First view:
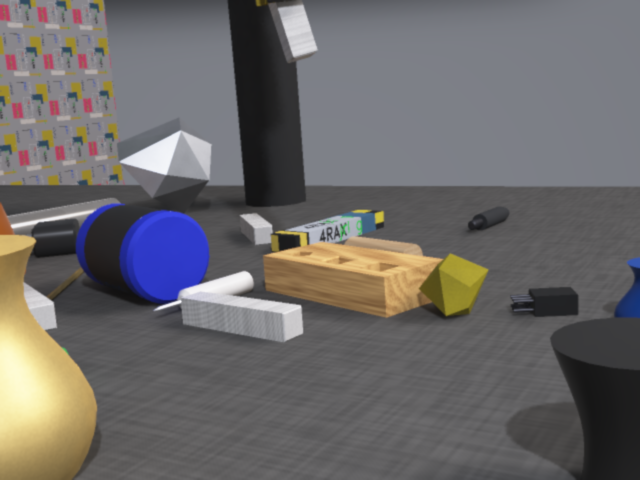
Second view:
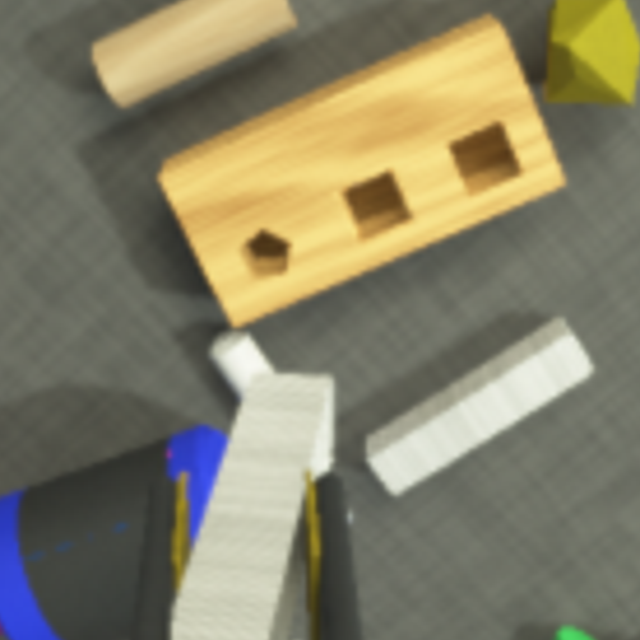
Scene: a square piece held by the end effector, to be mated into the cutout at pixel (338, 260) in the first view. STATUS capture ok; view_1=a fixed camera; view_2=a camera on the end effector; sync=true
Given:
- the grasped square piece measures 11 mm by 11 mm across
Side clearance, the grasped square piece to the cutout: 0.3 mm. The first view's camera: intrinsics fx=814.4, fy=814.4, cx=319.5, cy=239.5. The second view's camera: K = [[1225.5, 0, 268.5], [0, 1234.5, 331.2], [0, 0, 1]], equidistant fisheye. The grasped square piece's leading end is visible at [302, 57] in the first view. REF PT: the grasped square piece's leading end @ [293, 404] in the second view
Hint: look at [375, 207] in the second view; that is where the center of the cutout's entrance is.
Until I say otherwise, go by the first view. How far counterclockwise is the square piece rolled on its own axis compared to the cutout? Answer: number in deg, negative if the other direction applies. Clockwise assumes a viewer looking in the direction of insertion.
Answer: -24

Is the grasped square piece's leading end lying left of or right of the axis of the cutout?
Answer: left

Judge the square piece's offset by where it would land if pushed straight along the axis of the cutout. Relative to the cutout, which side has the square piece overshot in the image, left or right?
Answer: Left

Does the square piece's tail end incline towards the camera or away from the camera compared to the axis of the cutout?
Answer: away

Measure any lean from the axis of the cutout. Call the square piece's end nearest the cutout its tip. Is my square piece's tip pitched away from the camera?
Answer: No.

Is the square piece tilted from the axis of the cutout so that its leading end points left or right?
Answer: right

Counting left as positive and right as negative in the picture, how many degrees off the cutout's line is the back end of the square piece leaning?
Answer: 14°

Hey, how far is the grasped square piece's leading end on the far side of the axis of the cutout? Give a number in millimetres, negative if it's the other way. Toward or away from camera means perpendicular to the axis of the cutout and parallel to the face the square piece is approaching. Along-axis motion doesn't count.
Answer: 14

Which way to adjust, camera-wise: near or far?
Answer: Near.
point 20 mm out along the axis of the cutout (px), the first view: [335, 214]
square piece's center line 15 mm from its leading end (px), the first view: [291, 23]
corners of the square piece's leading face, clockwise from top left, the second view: [257, 372], [328, 377], [329, 435], [260, 430]
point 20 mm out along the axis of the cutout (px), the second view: [380, 234]
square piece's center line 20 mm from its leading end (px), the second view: [268, 497]
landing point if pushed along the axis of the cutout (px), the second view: [297, 230]
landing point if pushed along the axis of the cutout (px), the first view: [316, 255]

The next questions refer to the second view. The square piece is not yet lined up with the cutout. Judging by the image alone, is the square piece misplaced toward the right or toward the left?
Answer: Toward the left

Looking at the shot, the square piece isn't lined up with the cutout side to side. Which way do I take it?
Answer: Right

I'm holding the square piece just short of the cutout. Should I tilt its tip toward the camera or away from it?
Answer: Away from the camera.

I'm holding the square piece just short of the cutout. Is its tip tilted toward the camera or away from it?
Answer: Toward the camera.

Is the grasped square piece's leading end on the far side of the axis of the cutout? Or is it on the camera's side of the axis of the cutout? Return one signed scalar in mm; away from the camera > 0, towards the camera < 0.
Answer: 4
